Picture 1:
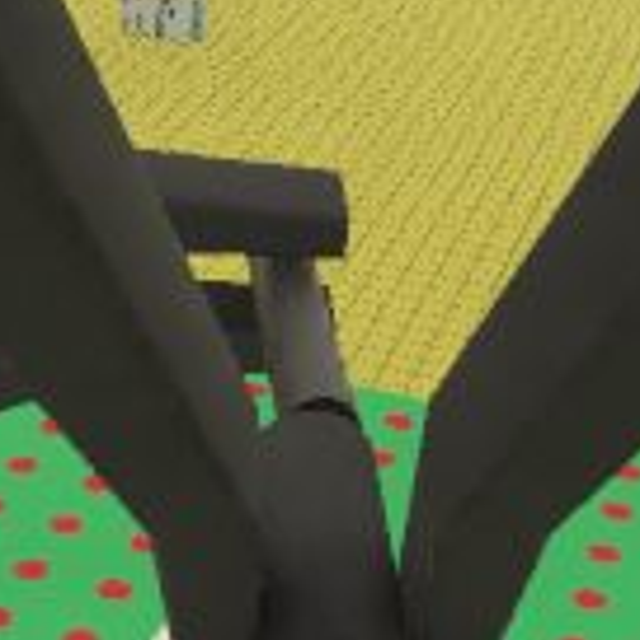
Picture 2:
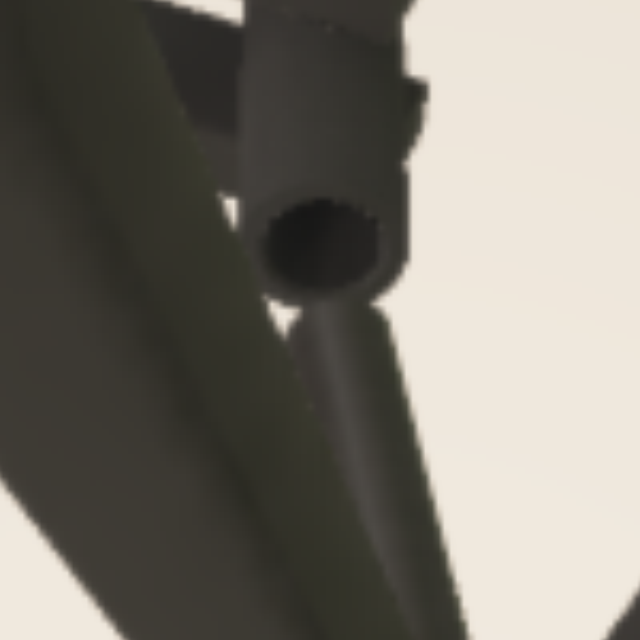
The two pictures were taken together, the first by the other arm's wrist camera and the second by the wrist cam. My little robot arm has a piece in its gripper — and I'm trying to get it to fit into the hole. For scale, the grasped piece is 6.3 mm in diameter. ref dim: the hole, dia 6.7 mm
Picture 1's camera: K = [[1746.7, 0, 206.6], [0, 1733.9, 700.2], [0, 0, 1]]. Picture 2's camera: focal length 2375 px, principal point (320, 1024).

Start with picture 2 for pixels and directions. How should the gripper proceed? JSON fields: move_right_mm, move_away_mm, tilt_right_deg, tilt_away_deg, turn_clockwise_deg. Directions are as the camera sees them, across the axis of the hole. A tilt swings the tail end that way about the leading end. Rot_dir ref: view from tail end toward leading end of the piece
{"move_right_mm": -0.7, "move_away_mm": -1.5, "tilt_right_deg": -10, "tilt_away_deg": 0, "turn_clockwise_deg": 0}
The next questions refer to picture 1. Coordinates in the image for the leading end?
(321, 436)
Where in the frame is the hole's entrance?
(308, 467)
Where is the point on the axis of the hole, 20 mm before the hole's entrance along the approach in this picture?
(291, 331)
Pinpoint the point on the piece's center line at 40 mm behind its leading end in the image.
(282, 272)
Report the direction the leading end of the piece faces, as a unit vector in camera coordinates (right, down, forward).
[0.04, 0.52, -0.85]
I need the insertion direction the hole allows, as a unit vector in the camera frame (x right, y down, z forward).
[0.03, 0.66, -0.75]
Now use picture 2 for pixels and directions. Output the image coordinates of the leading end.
(336, 339)
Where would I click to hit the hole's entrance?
(323, 250)
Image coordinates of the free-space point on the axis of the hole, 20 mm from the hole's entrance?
(323, 522)
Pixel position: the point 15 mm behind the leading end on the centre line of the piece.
(384, 544)
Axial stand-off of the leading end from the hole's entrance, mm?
5.5 mm
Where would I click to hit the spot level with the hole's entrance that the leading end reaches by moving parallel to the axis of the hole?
(336, 269)
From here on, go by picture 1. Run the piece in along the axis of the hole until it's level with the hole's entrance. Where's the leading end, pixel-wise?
(327, 476)
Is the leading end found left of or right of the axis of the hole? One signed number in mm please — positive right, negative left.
1.3
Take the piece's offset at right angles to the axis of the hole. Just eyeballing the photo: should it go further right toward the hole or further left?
It should go further left.
